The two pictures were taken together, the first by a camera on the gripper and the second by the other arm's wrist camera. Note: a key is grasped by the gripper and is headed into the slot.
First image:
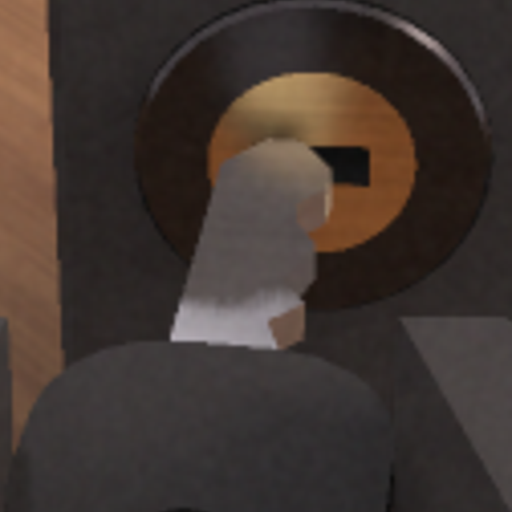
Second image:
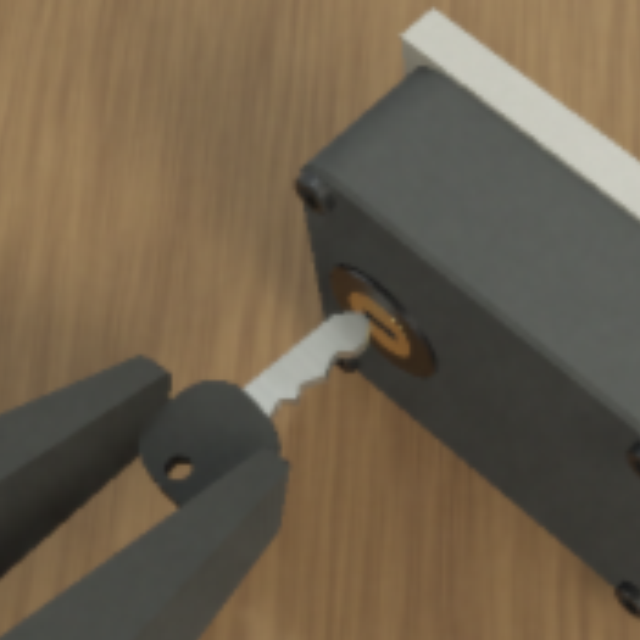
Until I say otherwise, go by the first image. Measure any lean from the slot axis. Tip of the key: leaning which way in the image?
Right

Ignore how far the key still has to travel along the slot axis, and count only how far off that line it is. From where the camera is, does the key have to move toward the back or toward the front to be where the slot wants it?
back

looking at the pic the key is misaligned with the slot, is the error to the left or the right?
to the left

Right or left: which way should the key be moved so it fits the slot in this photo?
right

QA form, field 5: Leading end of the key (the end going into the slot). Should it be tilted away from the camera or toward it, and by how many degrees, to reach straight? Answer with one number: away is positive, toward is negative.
4°
